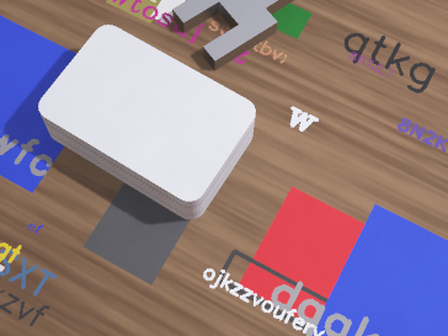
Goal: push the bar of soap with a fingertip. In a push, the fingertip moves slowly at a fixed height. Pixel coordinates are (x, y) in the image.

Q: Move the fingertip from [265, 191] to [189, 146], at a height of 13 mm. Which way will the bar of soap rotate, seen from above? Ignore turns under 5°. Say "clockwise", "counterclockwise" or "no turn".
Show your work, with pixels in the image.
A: In the image, it goes mostly left.
The center of mass is at [148, 120].
The push's line passes through the center of mass.
Pushing left, through the center of mass, slides it with almost no turn.
Answer: no turn
